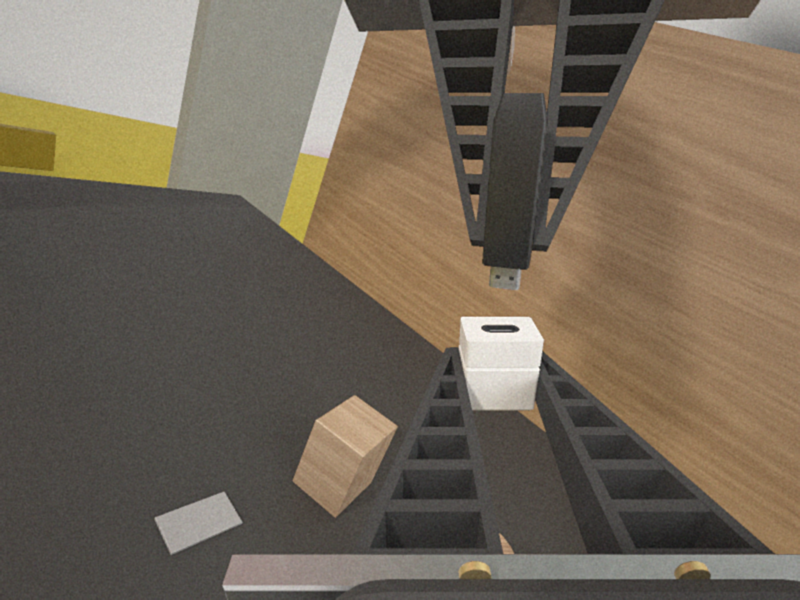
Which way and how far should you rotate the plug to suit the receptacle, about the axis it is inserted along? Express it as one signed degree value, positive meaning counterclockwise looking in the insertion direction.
+18°
